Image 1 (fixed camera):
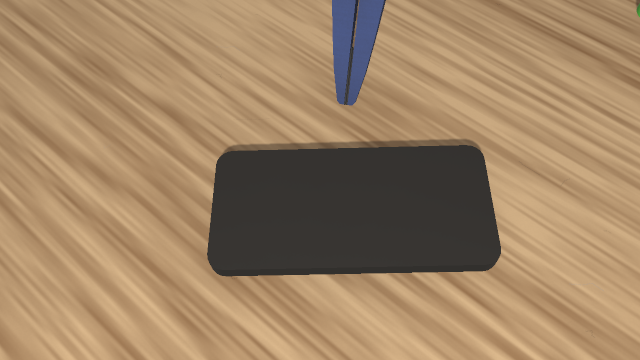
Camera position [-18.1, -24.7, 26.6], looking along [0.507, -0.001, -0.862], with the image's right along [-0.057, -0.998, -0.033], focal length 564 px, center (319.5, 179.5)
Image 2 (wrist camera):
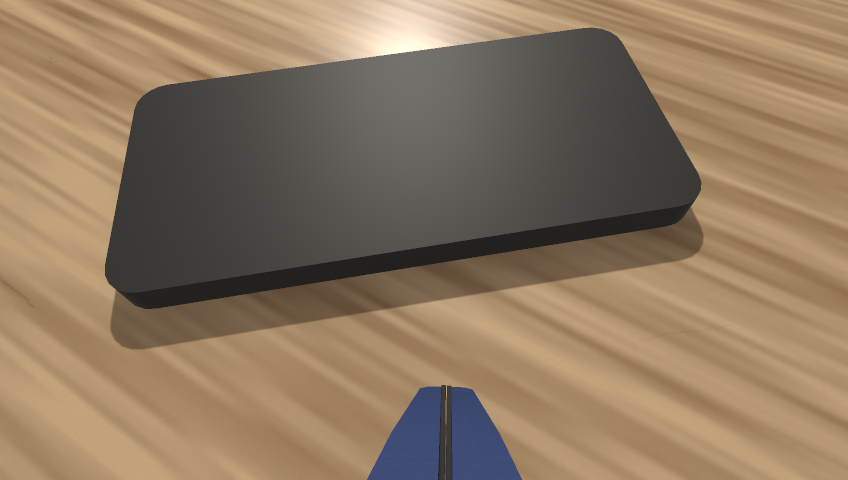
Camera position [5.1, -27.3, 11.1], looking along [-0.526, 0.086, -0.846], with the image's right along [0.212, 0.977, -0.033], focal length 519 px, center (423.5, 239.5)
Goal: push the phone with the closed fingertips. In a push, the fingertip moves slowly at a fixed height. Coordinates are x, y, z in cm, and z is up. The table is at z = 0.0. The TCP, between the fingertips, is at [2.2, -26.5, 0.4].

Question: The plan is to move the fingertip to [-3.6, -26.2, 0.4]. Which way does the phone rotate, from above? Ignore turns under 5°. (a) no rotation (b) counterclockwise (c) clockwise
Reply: a
